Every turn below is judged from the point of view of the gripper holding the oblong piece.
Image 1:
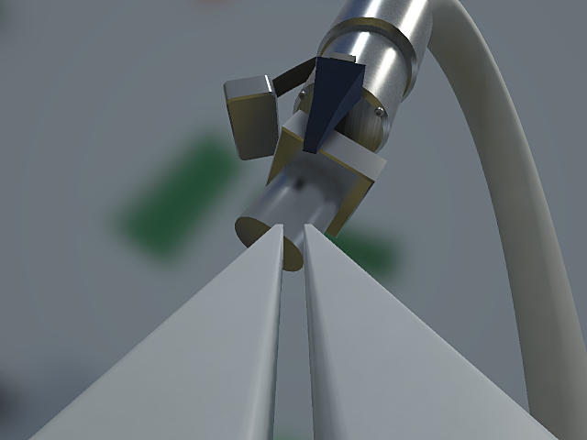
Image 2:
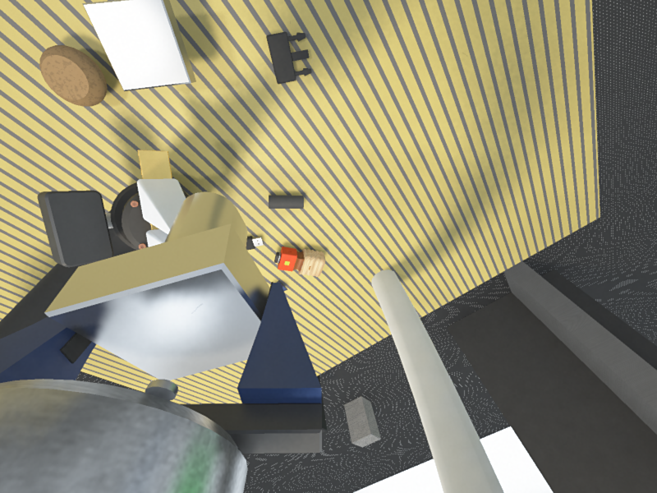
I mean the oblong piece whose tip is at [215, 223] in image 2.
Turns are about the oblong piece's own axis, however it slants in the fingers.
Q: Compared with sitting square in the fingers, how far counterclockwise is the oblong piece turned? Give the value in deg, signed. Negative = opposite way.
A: 14
